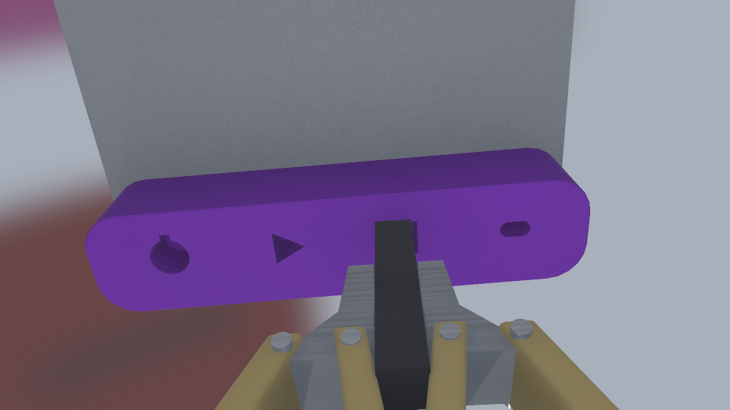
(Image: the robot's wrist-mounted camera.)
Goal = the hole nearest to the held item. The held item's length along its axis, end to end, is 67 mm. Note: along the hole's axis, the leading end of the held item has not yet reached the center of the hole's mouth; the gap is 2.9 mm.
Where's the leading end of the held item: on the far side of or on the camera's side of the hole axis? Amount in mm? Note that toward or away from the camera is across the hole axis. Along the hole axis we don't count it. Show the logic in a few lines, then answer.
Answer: Tip at (393, 236), hole at (399, 238)
Gap along the axis ≈ 2.9 mm
Pushed straight in, it lands at (393, 232)
Its miss has a component of 7.5 px towards the camera
Scale that way ≈ 2.78 px/mm
Offset = 7.5 / 2.78 = 2.7 mm
Answer: 2.7 mm to the camera's side
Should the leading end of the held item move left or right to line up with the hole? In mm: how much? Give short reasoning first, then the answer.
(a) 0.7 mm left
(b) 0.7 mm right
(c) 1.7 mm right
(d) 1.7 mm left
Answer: Tip at (393, 236), hole at (399, 238)
Gap along the axis ≈ 2.9 mm
Pushed straight in, it lands at (393, 232)
Its miss has a component of 5.4 px left
Scale that way ≈ 3.19 px/mm
Offset = 5.4 / 3.19 = 1.7 mm
Answer: c
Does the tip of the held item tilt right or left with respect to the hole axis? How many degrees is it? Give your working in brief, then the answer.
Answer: Tip at (393, 236)
50 mm back along its center line: (400, 338)
If it were straight, that would be at (409, 342)
The difference has a component of 8.5 px left
At about 4.36 px/mm, that's 8.5 / 4.36 = 1.9 mm
Its tail end leans asin(1.9 / 50) = 2° that way, so its tip points right
Answer: 2° right
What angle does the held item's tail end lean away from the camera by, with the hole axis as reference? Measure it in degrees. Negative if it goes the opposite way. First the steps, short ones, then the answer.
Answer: If it were straight, the held item would be seen about 29° from end-on
It's seen about 28° from end-on
Its tail end leans 29 - 28 = 1° towards the camera, so its tip points away from the camera
Answer: -1
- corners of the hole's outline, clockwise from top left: (380, 224), (417, 221), (418, 252), (382, 255)
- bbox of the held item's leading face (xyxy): [374, 219, 412, 253]
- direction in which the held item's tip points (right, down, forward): [0.02, -0.41, 0.91]
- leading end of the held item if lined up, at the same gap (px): (400, 243)
